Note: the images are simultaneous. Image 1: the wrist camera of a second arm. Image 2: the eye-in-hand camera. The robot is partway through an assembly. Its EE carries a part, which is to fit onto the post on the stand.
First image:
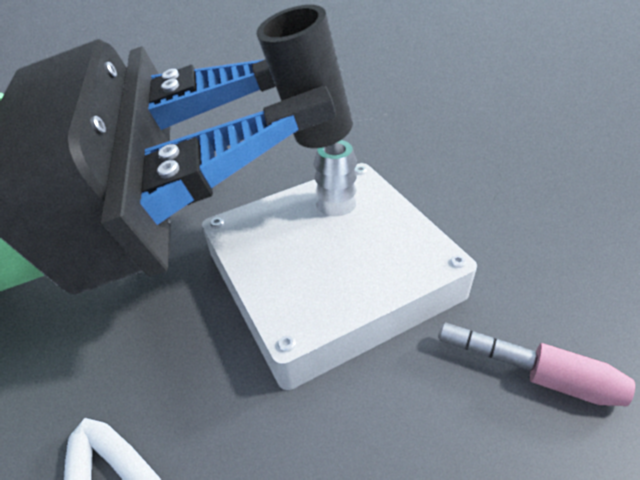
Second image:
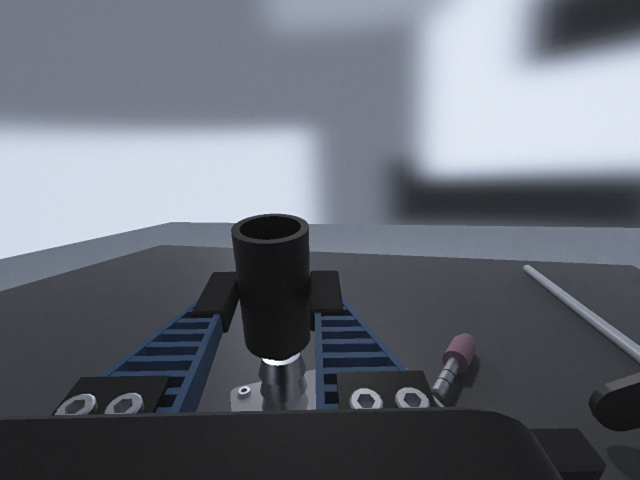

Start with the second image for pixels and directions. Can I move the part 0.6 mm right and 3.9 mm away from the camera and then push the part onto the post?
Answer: Not yet. Swing the part's back end 13 degrees away from the camera, pivoting on its leading end. Then make that move, and guide it straight on.
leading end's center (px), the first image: (323, 129)
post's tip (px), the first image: (334, 149)
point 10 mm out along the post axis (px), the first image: (334, 124)
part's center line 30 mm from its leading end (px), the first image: (299, 50)
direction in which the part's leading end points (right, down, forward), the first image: [0.25, 0.64, 0.73]
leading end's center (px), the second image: (278, 336)
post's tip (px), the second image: (281, 354)
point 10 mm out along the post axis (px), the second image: (279, 327)
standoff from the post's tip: 8.9 mm
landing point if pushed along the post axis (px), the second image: (280, 360)
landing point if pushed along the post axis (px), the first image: (324, 150)
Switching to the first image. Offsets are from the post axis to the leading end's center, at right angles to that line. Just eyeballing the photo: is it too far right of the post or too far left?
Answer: It's too far left.
